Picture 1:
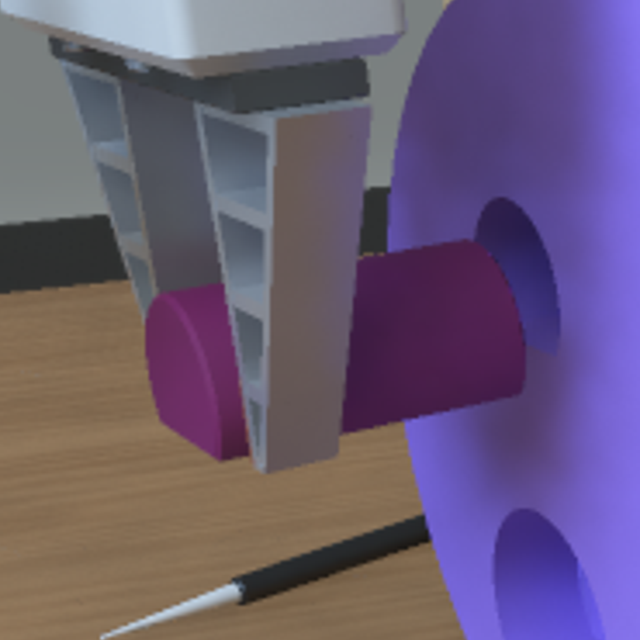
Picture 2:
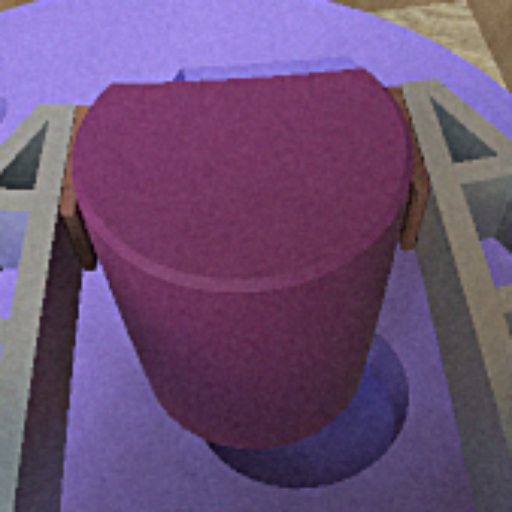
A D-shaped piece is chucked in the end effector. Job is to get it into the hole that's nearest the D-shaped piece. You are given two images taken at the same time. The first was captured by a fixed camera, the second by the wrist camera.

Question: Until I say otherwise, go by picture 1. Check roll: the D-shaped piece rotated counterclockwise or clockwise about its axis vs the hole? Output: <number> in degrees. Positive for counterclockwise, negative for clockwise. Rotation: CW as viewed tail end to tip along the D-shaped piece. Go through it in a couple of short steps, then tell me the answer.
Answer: Across its tip, its midline runs from (478, 263) to (492, 392)
Matched to the hole, that would run from (478, 263) to (492, 392)
So it's rolled about 0°
Answer: 0

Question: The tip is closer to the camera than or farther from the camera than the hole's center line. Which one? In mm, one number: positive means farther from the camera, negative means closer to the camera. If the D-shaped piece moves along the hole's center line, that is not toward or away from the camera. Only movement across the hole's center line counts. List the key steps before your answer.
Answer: Picture 1: tip at (485, 328), hole at (515, 289)
Picture 2: tip at (255, 355), hole at (301, 394)
Let g be the gap along the axis, d the offset away from picture 1's camera, and s the offset downward in picture 1
s ≈ 6.2 mm
In picture 1 it looks 7.1 mm out along the axis: 0.91 g + 0.42 d = 7.1
In picture 2 it looks -7.9 mm across the axis (right is positive): 0.91 d - 0.42 s = -7.9
Solving: g = 10.5 mm, d = -5.8 mm
Answer: -5.8

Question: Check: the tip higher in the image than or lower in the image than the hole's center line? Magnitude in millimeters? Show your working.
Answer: Tip at (485, 328), hole at (515, 289)
Gap along the axis ≈ 10.5 mm
Pushed straight in, it lands at (534, 318)
Its miss has a component of 32.2 px down in the image
Scale that way ≈ 5.18 px/mm
Offset = 32.2 / 5.18 = 6.2 mm
Answer: Lower, 6.2 mm

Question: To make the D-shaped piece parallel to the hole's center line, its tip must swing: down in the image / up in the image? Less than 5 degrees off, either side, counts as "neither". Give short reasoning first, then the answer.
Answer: Tip at (485, 328)
50 mm back along its center line: (232, 380)
If it were straight, that would be at (232, 380)
The difference has a component of 0.0 px up in the image
At about 5.65 px/mm, that's 0.0 / 5.65 = 0.0 mm
Its tail end leans asin(0.0 / 50) = 0° that way
Answer: neither
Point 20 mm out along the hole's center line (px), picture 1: (421, 307)
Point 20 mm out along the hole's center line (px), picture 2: (305, 355)
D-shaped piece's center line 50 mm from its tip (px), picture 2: (244, 193)
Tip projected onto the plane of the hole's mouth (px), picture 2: (256, 376)
